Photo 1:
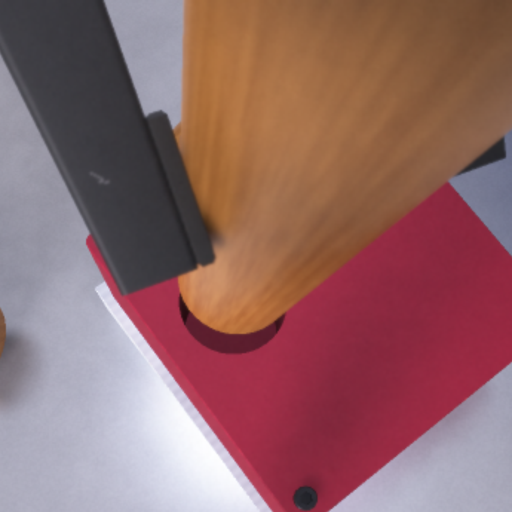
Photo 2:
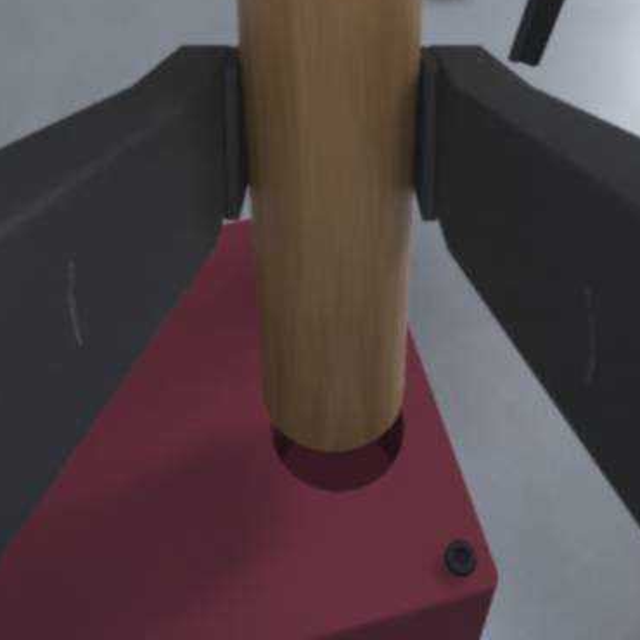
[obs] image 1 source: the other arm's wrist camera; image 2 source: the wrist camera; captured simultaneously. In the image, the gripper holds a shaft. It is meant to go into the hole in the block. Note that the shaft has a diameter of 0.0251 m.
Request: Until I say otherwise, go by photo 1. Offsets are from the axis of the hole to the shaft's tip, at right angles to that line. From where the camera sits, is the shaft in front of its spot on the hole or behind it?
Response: behind
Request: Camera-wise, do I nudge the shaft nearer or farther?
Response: nearer
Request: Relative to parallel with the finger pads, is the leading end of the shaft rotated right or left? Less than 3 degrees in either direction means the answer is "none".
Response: none
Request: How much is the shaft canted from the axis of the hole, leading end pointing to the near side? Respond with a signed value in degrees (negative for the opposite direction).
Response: -8
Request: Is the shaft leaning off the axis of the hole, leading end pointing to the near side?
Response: No
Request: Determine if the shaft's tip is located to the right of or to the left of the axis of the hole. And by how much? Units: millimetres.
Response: Right, 0.3 mm
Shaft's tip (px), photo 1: (237, 275)
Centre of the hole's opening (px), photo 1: (233, 301)
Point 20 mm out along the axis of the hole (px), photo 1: (236, 272)
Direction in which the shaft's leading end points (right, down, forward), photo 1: [-0.16, 0.08, 0.98]
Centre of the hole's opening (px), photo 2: (336, 422)
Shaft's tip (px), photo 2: (332, 387)
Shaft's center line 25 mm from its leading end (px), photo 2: (331, 288)
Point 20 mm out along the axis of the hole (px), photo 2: (337, 367)
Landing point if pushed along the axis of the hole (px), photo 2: (332, 426)
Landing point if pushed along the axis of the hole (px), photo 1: (235, 297)
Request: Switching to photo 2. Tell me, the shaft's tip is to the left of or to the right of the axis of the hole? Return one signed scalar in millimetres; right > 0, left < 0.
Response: -0.8
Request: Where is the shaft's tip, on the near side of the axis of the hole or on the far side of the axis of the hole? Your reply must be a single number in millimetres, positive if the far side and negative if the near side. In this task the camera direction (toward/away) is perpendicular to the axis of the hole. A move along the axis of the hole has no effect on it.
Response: -0.9
